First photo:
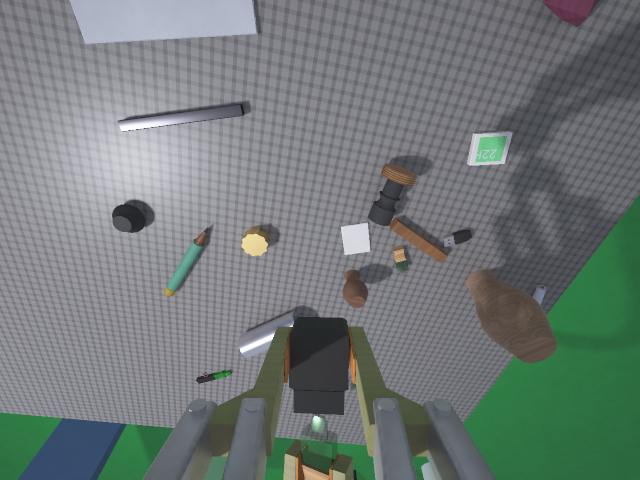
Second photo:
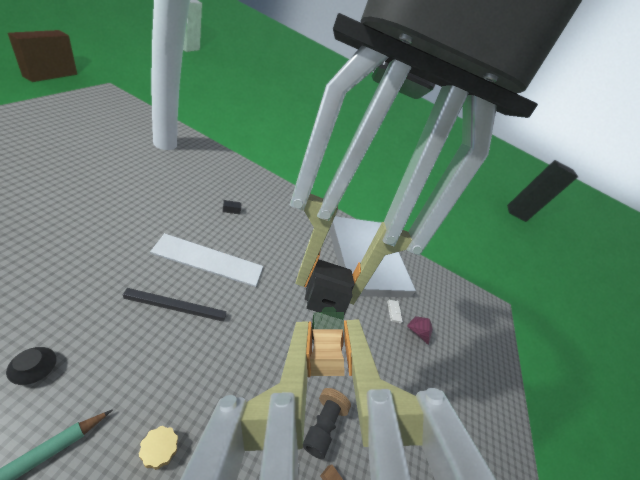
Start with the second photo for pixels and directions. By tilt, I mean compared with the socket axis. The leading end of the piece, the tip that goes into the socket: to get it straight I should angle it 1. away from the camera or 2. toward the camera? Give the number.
1

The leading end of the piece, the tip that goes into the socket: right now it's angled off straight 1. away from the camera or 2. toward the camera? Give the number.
2

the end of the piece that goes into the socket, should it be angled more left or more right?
left

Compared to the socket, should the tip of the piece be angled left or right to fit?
Left.

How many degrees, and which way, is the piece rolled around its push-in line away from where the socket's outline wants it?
21.1° counterclockwise.
